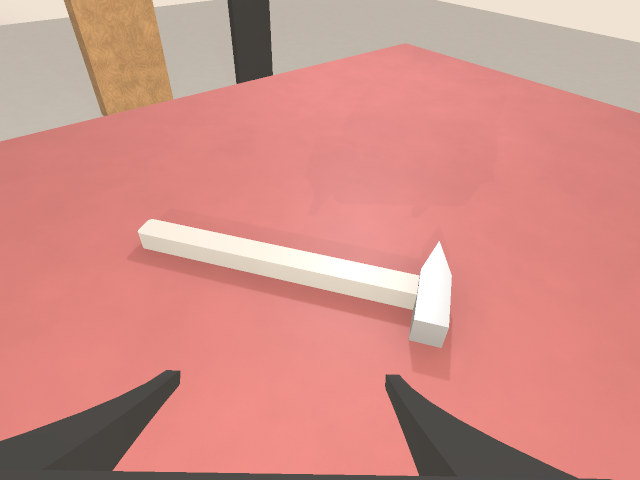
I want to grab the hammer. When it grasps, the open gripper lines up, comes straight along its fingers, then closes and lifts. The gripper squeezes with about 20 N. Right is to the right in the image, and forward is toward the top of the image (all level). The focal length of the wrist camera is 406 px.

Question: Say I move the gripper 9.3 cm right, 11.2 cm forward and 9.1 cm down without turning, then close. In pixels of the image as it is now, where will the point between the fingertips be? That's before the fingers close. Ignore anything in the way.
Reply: (431, 305)

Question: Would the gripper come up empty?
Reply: No
